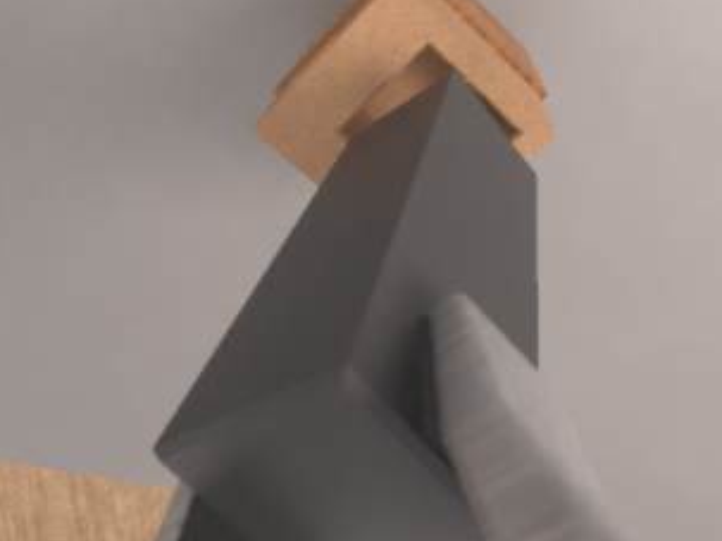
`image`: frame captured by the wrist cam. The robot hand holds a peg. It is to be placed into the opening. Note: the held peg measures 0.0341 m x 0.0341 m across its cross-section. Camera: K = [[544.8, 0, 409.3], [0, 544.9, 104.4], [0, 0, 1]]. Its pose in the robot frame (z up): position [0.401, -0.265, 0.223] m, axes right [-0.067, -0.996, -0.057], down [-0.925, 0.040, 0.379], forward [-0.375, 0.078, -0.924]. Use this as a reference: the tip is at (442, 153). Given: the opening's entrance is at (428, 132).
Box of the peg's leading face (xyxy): [357, 73, 530, 223]
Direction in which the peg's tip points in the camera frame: [0.20, -0.41, 0.89]
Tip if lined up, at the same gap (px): (426, 155)
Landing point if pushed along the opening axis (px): (442, 130)
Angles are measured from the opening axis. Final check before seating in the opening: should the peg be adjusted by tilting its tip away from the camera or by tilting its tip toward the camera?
It should be adjusted by tilting its tip 2.7° away from the camera.
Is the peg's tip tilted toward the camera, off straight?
Yes.
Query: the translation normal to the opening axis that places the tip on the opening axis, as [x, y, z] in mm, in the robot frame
[-0.3, 4.0, 0.0]
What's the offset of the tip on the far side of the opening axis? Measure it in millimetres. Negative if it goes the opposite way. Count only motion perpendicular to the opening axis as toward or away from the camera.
-1
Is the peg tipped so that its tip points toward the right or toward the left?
Its tip points toward the right.
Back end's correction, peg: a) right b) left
a
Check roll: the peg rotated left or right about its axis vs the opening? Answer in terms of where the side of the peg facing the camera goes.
Right
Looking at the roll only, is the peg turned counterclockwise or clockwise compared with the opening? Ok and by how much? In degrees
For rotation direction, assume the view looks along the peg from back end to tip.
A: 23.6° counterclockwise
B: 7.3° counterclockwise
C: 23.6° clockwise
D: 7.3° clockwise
D
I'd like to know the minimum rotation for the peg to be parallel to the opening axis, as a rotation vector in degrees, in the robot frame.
[9, 2, 0]
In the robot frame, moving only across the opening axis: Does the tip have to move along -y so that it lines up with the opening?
No
